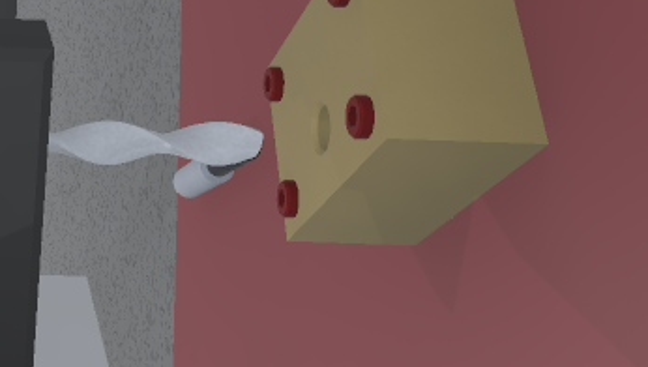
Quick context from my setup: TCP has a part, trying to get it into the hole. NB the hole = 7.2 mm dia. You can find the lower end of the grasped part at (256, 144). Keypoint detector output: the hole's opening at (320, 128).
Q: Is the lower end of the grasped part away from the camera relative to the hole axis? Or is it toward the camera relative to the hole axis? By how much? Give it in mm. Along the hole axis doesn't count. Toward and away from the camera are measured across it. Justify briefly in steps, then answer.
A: Leading end at (256, 144), hole at (320, 128)
Gap along the axis ≈ 10.4 mm
Pushed straight in, it lands at (324, 146)
Its miss has a component of 4.1 px toward the camera
Scale that way ≈ 2.26 px/mm
Offset = 4.1 / 2.26 = 1.8 mm
Answer: 1.8 mm toward

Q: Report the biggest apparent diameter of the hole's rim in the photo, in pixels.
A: 46

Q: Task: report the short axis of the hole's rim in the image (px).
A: 16

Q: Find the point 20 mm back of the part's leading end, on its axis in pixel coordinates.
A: (127, 143)

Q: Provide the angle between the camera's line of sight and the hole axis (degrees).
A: 71

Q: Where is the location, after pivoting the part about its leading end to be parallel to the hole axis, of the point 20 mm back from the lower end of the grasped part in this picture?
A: (126, 139)
